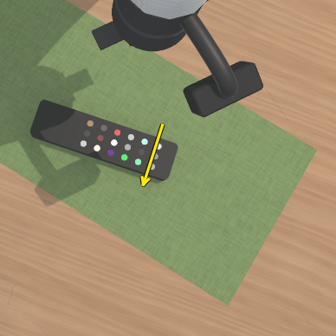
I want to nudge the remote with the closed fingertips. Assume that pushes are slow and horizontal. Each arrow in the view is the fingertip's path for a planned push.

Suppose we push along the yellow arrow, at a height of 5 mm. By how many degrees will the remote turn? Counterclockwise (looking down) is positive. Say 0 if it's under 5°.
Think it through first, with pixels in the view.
The push goes from (162, 124) to (143, 184).
In the view, it goes mostly down.
The center of mass is at (103, 140).
The push's line passes right of the center of mass.
Pushing down, right of the center of mass, turns it clockwise.
Answer: -37
